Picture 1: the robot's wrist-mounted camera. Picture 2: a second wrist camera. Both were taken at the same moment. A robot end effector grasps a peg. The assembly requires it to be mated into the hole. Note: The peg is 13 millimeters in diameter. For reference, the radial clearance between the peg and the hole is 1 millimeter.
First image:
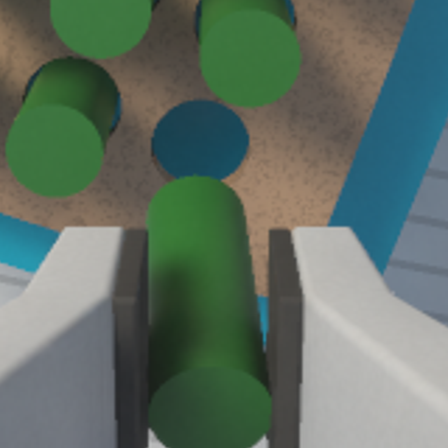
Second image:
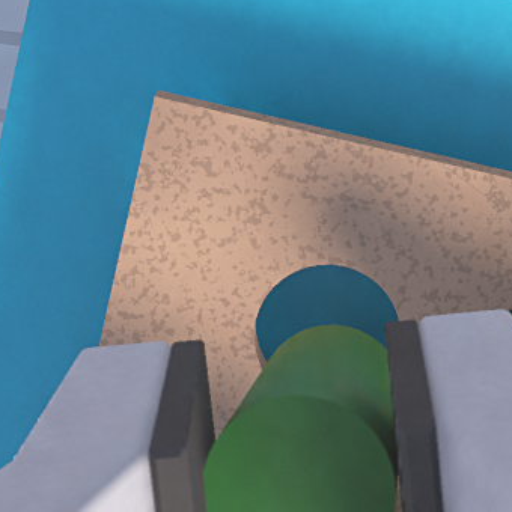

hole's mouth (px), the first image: (200, 147)
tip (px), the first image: (195, 218)
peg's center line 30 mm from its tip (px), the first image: (206, 359)
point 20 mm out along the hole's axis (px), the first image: (199, 194)
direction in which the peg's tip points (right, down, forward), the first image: [-0.04, -0.40, 0.91]
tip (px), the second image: (331, 398)
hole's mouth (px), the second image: (327, 335)
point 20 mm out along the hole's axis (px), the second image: (328, 398)
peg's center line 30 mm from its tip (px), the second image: (308, 464)
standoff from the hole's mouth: 0.025 m
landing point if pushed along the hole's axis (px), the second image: (330, 320)
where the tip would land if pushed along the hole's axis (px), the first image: (197, 157)
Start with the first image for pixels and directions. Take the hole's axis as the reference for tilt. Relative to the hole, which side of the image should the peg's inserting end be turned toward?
Right
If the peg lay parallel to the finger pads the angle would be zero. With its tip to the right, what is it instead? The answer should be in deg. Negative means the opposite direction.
-3
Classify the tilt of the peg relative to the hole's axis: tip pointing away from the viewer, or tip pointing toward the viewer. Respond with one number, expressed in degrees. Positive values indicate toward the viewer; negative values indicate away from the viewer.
9
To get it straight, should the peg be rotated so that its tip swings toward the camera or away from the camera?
Away from the camera
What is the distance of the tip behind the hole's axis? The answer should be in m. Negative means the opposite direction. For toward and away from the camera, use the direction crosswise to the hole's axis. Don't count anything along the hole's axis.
0.002
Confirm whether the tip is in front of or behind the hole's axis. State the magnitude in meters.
behind, 0.002 m
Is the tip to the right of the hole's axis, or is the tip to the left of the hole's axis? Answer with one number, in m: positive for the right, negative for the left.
0.000
